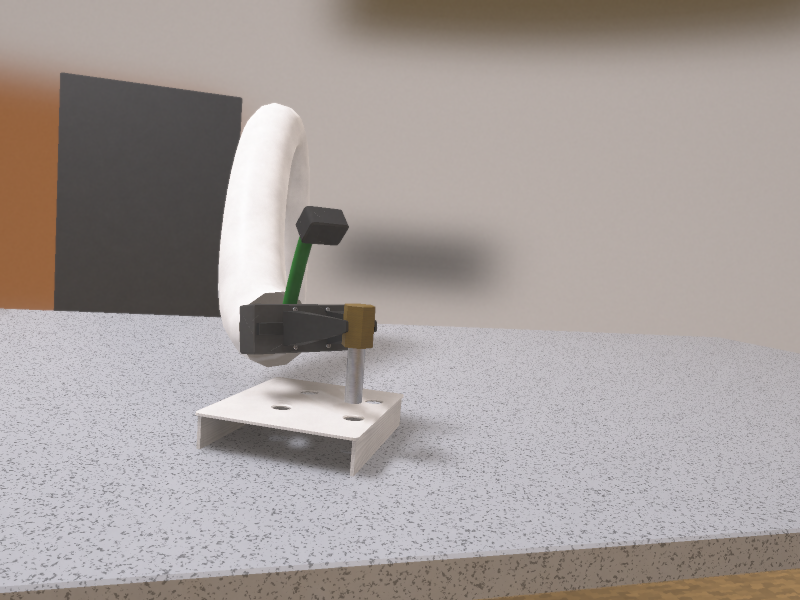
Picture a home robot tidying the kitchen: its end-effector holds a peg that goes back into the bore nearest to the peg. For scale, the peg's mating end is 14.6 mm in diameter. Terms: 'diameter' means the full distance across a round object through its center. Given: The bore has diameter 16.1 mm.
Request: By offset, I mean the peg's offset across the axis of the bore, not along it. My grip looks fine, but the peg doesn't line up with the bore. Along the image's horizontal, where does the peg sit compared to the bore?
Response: To the left of it.
